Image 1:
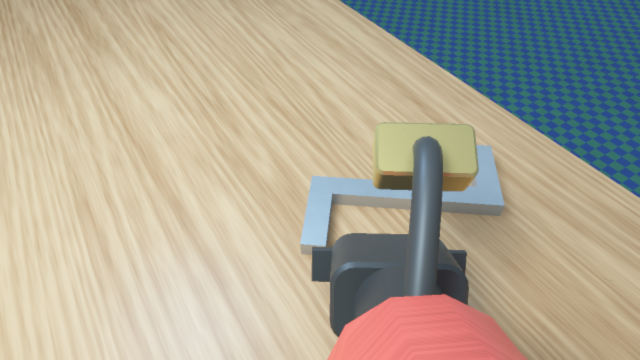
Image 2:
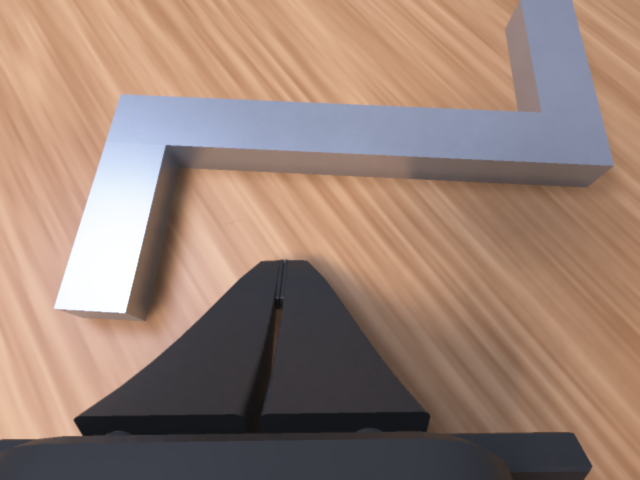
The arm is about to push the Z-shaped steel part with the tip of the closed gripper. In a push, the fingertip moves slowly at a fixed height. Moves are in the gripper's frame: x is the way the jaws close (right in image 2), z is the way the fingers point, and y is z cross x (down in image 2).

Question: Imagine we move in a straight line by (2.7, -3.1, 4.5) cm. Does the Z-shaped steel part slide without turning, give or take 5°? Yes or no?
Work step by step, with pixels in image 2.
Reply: The push goes from (284, 264) to (364, 115).
In image 2, it goes mostly up.
The center of mass is at (354, 141).
The push's line passes through the center of mass.
Pushing up, through the center of mass, slides it with almost no turn.
Answer: Yes

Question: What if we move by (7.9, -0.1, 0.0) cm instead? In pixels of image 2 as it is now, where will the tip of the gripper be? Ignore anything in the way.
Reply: (550, 259)

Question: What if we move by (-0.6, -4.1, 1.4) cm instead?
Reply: (257, 113)

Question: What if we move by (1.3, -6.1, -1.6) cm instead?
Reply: (333, 45)
